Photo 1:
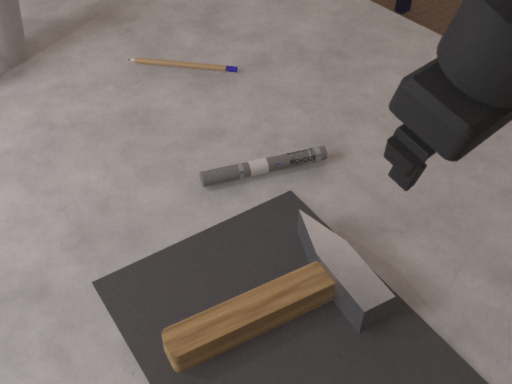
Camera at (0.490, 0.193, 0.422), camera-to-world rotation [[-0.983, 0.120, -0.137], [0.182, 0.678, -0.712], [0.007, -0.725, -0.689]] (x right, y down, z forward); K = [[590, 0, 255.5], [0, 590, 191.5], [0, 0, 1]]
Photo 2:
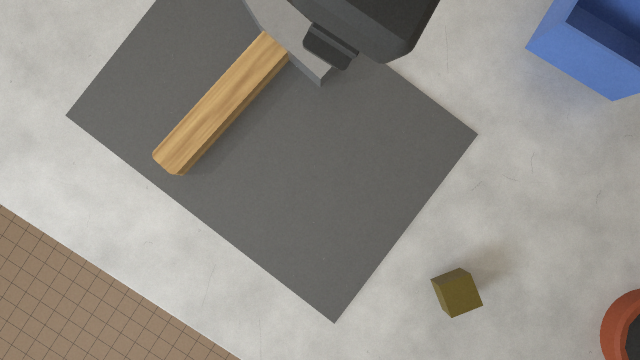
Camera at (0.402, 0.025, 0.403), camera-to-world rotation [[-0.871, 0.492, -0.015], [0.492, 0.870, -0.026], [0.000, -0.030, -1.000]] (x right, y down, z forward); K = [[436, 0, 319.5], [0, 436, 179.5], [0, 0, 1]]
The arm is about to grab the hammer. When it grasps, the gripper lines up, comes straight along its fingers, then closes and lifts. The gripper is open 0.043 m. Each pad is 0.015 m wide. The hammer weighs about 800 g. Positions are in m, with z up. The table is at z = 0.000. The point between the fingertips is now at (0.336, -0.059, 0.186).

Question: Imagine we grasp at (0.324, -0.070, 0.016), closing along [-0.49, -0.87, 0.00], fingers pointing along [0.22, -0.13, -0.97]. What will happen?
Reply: It slips out as the fingers close.
